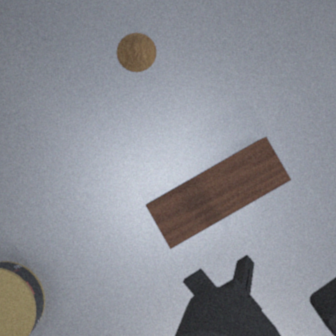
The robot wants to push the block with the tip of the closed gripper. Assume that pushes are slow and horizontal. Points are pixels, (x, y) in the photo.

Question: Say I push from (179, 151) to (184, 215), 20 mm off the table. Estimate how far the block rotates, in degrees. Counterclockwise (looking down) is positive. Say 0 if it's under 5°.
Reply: 26
